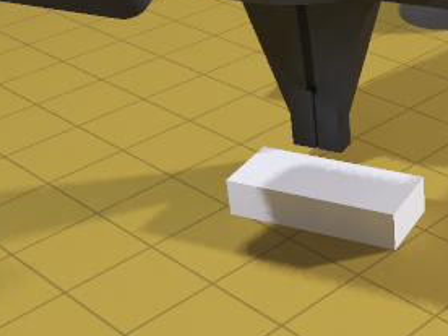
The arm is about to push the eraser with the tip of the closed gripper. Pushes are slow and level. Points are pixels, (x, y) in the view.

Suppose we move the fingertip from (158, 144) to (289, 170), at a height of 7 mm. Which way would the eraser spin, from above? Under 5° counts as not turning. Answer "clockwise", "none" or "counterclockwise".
clockwise

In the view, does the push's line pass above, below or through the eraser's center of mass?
Above it

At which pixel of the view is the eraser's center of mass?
(326, 195)

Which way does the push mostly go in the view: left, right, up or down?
right
